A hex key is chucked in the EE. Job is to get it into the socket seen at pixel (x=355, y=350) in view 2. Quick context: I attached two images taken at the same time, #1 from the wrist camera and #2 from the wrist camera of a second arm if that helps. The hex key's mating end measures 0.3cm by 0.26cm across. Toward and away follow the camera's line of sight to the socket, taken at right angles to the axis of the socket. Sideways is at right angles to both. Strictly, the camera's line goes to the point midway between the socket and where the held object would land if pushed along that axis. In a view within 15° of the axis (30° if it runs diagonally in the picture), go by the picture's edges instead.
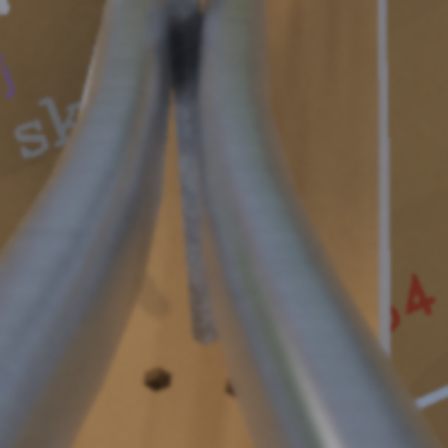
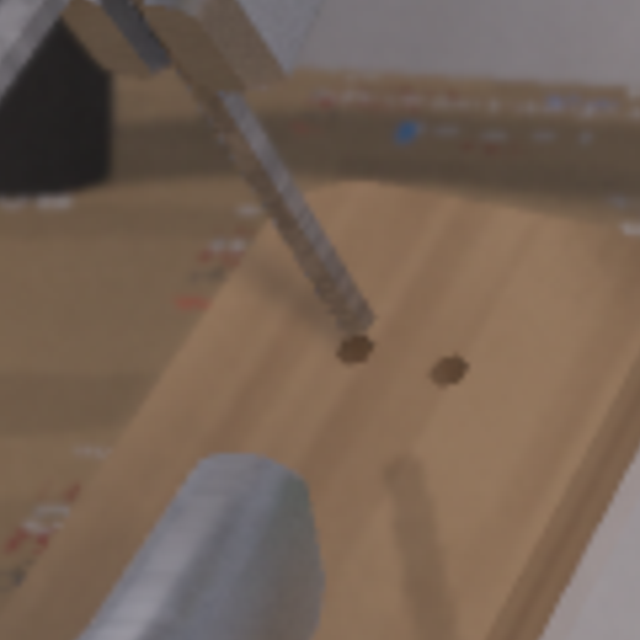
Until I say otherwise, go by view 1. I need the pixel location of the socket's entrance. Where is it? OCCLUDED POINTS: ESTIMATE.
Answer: [239, 386]
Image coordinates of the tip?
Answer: [206, 335]
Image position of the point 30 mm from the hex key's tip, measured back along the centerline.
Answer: [190, 98]
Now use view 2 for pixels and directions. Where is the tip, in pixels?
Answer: [357, 322]
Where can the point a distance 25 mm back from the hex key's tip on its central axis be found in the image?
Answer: [228, 114]
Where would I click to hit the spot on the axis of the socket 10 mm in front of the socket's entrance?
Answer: [308, 267]
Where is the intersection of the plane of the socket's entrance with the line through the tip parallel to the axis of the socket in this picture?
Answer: [386, 373]
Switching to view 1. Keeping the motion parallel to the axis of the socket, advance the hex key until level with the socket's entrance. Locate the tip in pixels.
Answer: [205, 371]
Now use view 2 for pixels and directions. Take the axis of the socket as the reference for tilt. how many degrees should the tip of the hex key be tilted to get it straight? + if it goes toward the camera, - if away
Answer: +7°
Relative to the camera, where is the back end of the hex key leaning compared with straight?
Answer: Toward the camera
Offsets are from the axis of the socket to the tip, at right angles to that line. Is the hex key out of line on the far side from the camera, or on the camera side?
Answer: On the camera side, 3.8 mm.
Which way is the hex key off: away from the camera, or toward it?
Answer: toward
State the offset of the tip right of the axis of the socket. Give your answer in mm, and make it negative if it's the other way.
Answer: 1.2
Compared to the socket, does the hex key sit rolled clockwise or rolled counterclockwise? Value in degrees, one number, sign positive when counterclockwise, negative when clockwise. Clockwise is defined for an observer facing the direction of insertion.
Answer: -3
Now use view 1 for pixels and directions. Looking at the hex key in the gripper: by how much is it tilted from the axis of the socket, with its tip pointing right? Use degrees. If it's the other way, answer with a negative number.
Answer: 4
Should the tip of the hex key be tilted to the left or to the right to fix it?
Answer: The tip should be tilted to the left.
